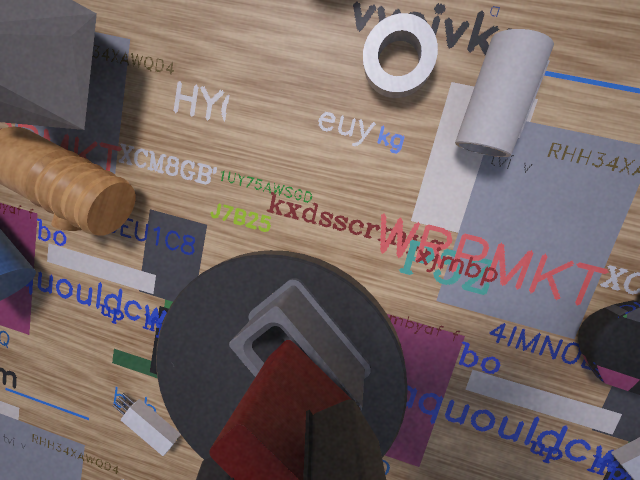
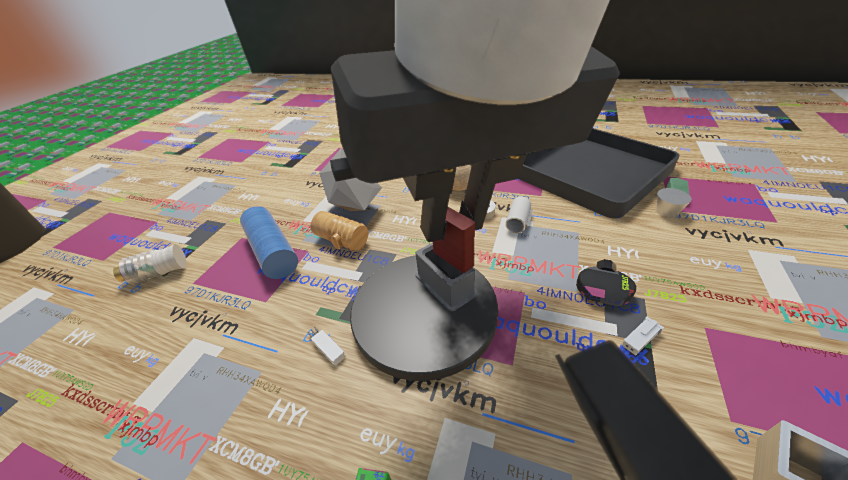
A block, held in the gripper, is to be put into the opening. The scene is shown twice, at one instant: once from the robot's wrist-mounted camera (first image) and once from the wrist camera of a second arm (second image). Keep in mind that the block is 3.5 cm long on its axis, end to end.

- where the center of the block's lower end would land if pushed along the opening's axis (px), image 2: (453, 261)
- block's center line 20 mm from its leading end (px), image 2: (452, 235)
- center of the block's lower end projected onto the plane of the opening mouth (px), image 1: (315, 379)
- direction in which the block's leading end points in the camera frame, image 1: [0.17, -0.16, 0.97]
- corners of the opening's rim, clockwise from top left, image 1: (246, 347), (274, 325), (342, 406), (312, 426)
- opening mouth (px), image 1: (294, 376)
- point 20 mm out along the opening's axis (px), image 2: (442, 237)
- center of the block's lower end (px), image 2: (453, 258)
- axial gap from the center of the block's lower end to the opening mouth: 2.5 mm

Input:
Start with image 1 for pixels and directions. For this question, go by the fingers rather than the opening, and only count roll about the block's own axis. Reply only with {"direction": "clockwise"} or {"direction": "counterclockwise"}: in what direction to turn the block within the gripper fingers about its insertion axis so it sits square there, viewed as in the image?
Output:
{"direction": "clockwise"}

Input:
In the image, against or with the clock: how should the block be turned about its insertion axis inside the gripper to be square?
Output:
with the clock
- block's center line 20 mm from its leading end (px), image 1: (297, 434)
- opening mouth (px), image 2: (443, 260)

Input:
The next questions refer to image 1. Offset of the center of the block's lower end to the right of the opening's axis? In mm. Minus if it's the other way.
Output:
+6.1

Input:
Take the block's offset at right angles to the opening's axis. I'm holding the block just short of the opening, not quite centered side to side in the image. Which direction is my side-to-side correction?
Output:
Leftward.
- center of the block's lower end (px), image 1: (313, 384)
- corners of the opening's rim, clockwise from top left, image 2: (423, 252), (437, 244), (466, 269), (451, 278)
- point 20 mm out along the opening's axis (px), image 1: (274, 422)

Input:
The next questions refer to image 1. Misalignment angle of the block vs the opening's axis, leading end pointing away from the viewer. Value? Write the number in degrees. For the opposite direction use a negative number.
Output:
0

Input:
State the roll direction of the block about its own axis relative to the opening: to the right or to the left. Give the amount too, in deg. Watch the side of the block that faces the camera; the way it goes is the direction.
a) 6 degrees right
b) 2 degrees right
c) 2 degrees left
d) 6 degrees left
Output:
d

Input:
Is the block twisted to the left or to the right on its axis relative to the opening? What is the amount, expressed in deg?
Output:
6 degrees left
